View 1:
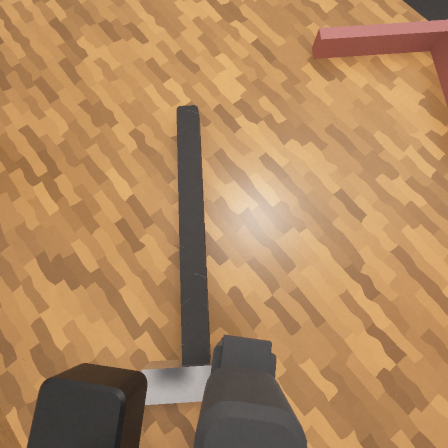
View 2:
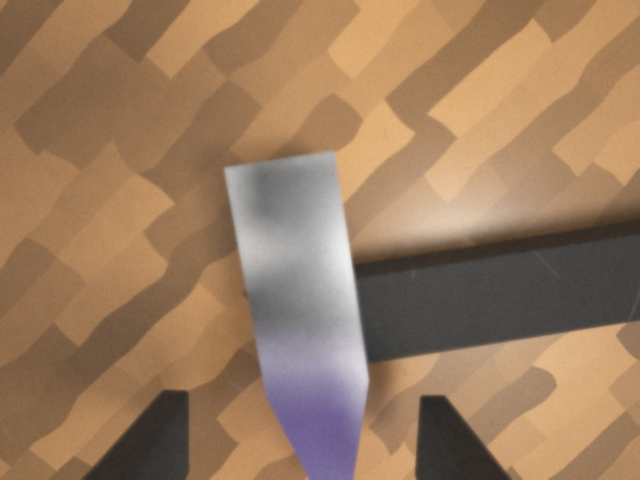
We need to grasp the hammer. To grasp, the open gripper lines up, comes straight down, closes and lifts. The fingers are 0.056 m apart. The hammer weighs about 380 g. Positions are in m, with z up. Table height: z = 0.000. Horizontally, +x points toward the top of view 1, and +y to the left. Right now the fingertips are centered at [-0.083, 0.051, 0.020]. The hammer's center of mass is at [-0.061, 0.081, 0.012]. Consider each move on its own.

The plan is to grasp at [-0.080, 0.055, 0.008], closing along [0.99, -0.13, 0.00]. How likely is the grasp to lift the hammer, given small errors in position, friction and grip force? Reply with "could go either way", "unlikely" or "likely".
likely

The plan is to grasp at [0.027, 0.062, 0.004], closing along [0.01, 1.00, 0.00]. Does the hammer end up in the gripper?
No

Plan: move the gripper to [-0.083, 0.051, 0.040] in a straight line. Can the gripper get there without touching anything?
Yes

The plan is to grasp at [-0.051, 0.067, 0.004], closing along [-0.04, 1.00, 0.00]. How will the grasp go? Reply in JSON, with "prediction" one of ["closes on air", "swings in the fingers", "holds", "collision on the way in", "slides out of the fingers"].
{"prediction": "holds"}

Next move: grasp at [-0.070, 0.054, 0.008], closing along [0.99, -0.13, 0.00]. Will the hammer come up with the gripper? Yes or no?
Yes

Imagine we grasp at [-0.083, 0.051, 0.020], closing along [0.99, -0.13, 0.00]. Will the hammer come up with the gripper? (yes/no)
yes
